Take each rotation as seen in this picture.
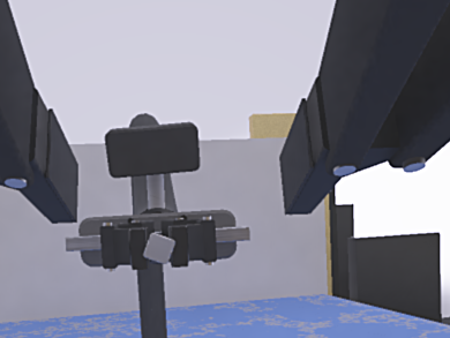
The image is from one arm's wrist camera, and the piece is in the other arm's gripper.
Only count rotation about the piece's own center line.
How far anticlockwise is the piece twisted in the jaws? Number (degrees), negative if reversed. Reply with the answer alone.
-23
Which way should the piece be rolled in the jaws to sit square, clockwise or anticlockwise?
anticlockwise
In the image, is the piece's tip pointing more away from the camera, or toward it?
toward
